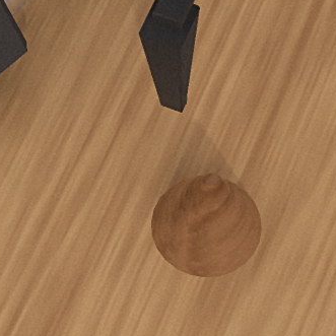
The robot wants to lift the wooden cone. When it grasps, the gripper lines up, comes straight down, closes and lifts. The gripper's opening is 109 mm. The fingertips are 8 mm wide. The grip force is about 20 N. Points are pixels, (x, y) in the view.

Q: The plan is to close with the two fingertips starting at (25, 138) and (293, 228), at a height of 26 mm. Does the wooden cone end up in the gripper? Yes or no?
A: Yes
